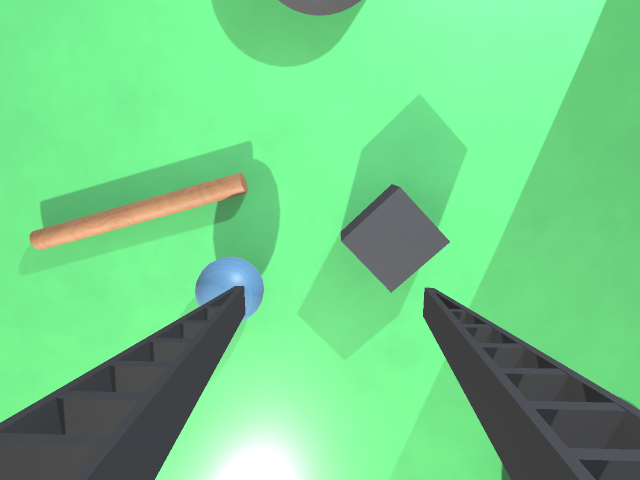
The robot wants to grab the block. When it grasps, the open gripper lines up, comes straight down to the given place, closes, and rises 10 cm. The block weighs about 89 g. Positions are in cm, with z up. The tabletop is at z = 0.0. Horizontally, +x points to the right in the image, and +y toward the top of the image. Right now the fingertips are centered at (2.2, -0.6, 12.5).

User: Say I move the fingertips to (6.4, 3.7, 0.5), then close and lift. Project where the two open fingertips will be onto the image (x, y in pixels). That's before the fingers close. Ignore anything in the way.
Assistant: (335, 188) and (445, 188)

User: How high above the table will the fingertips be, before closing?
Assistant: 0.5 cm

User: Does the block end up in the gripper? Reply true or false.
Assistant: false
